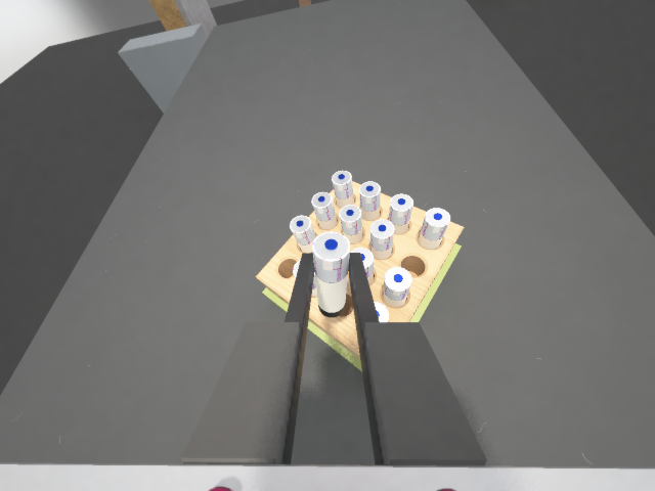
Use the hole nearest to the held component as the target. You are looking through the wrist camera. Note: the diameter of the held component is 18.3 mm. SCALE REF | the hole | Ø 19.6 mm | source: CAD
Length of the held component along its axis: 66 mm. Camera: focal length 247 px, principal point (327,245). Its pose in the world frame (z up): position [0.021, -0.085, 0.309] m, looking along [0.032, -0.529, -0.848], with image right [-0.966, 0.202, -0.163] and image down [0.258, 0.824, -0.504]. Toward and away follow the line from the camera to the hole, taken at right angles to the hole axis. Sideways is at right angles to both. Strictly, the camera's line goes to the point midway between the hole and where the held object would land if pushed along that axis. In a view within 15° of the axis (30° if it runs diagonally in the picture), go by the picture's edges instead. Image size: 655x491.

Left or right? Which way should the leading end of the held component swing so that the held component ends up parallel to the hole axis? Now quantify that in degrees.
Right, 10.9°

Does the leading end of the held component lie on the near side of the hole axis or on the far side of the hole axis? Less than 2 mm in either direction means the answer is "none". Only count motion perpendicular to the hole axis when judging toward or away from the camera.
Near side

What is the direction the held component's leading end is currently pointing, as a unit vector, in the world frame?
[0.17, 0.11, -0.98]

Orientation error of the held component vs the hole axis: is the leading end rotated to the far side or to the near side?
Near side

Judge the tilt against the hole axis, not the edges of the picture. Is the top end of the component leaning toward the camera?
No

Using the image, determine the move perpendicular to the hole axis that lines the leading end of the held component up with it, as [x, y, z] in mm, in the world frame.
[-6.0, -8.7, 0.0]

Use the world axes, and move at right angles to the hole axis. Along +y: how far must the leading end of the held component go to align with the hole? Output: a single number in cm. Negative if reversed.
-0.87

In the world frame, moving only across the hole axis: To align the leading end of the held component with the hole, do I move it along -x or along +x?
-x

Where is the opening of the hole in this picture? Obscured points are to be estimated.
(342,303)

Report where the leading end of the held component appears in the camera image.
(331,305)

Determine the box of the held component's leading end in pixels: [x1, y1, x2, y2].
[318, 293, 344, 317]

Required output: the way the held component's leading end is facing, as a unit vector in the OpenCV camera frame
[0.02, 0.63, 0.78]

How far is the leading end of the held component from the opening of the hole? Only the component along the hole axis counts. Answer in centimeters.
Hard to tell at this size: roughly 1.80 to 3.90 cm. A closer look would settle it.

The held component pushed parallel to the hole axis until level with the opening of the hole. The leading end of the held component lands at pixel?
(337,316)

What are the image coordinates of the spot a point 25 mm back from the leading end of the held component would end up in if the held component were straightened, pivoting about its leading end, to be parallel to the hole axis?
(325,292)
